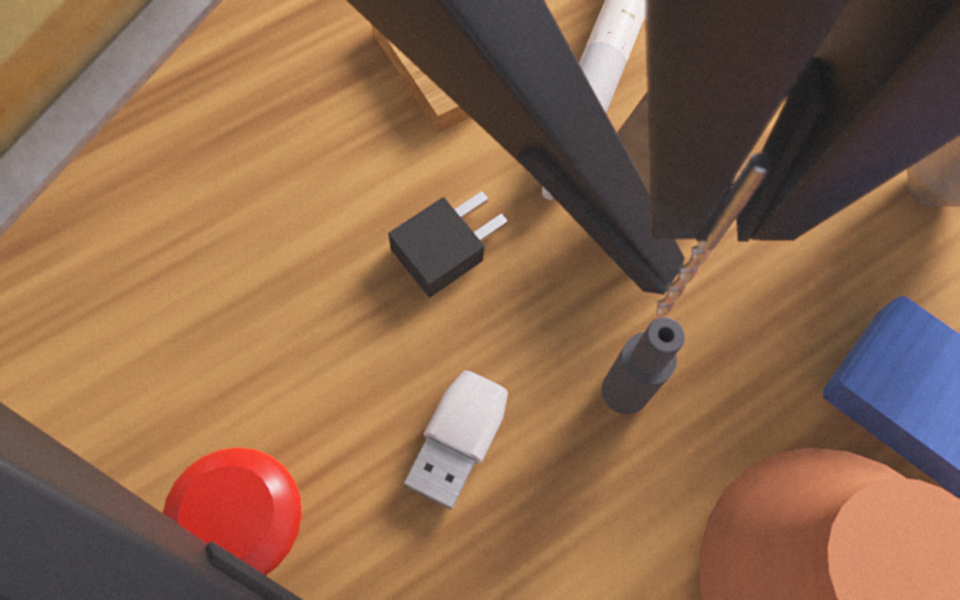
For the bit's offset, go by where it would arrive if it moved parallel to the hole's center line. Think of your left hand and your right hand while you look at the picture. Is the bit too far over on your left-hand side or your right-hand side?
It's too far over on the left-hand side.

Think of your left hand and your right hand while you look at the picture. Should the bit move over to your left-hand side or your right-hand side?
It should move over to the right-hand side.

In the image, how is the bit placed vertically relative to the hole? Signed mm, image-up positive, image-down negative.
+1.7 mm
